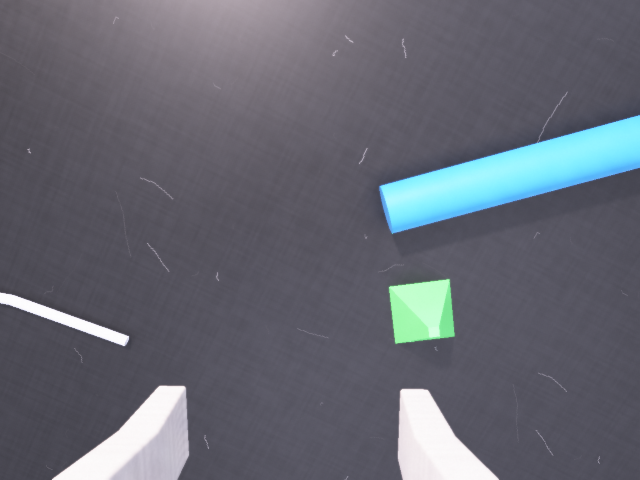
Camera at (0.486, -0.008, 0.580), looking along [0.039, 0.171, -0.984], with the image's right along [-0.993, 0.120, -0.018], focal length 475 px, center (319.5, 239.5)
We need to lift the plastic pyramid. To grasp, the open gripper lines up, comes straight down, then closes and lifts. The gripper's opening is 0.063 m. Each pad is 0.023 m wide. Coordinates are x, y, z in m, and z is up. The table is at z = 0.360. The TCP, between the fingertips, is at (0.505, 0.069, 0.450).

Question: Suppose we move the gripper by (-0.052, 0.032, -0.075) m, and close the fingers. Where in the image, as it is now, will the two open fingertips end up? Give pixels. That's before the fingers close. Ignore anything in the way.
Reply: (357, 384) and (494, 386)

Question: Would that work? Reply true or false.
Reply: false

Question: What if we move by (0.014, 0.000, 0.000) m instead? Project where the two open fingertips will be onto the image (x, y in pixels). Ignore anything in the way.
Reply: (140, 426) and (351, 430)

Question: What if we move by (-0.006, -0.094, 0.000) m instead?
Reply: (148, 96) and (388, 96)

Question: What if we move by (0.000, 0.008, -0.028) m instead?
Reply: (214, 400) and (389, 403)

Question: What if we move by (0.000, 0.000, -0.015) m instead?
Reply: (200, 396) and (392, 399)
